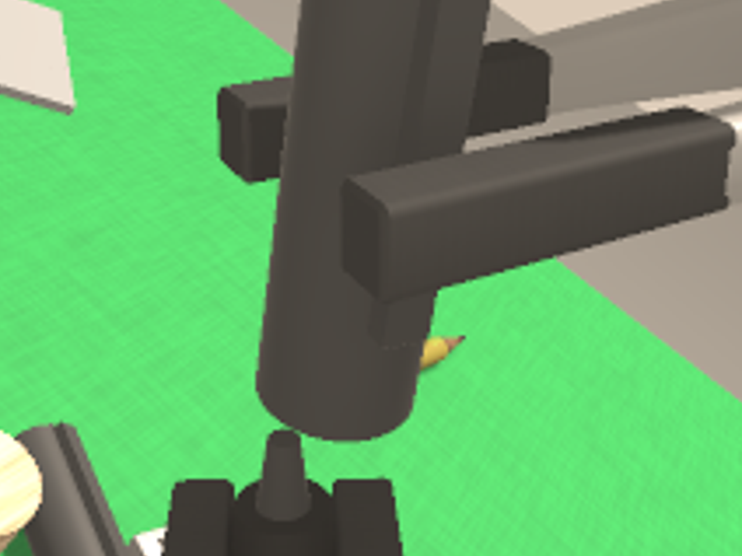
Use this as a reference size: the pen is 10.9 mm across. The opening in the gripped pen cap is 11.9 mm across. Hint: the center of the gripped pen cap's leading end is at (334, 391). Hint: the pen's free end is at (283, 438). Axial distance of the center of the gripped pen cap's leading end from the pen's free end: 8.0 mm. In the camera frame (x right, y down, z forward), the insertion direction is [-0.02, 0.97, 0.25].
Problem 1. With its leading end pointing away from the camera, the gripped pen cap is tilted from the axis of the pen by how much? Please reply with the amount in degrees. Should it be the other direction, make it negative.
7
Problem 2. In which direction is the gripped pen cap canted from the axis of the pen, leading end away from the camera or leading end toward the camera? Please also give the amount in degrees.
7° away
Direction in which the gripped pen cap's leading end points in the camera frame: [-0.13, 0.93, 0.35]
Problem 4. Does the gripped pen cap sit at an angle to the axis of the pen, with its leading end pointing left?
Yes
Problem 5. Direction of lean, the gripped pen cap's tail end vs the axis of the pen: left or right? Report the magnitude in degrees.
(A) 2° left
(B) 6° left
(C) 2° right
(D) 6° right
D
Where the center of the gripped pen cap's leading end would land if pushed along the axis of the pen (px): (332, 468)
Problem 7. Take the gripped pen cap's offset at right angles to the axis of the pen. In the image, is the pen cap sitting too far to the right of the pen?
Yes
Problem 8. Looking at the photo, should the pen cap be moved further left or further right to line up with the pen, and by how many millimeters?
Further left, 4.7 mm
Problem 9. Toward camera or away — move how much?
5.0 mm away from the camera.
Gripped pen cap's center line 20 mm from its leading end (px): (363, 196)
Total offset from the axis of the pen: 6.9 mm
